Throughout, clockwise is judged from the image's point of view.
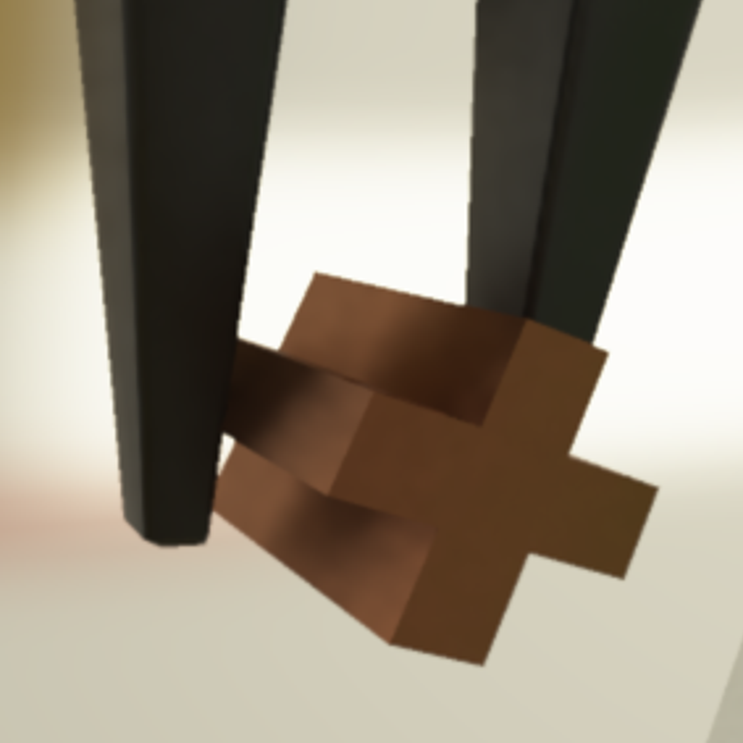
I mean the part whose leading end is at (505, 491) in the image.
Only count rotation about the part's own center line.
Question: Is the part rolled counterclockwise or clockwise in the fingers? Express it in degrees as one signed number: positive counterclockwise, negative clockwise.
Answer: -19
